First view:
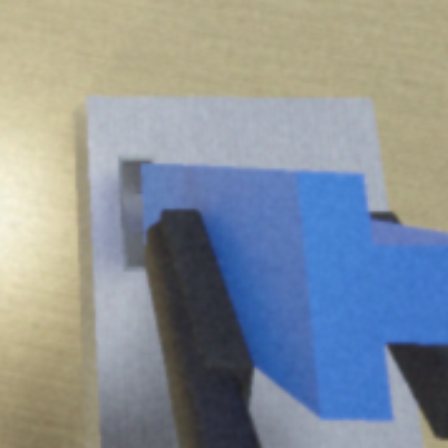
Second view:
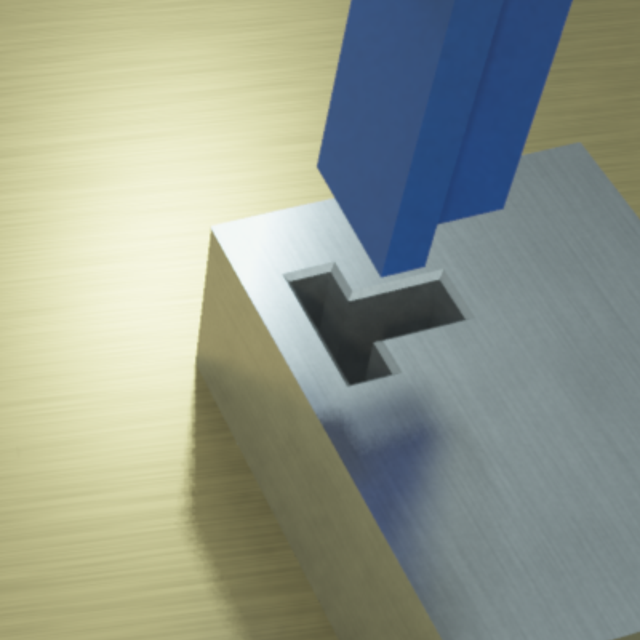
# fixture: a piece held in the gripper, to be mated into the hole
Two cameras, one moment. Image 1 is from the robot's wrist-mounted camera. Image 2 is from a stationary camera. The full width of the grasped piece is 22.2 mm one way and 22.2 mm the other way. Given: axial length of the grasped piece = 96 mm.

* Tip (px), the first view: (200, 222)
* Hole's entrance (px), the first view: (175, 212)
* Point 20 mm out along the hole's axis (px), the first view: (195, 212)
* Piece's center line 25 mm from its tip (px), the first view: (233, 233)
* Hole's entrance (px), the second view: (387, 310)
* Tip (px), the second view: (419, 204)
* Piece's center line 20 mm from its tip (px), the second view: (448, 99)
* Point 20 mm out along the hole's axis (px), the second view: (409, 215)
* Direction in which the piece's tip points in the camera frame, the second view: [-0.02, 0.59, 0.81]
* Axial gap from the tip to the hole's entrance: 23.8 mm
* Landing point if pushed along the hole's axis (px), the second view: (392, 319)
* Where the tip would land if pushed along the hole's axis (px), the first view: (175, 221)

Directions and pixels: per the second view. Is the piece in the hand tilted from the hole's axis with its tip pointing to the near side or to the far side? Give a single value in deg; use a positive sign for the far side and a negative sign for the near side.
3

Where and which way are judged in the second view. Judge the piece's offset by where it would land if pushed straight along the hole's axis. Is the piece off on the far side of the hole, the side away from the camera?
No
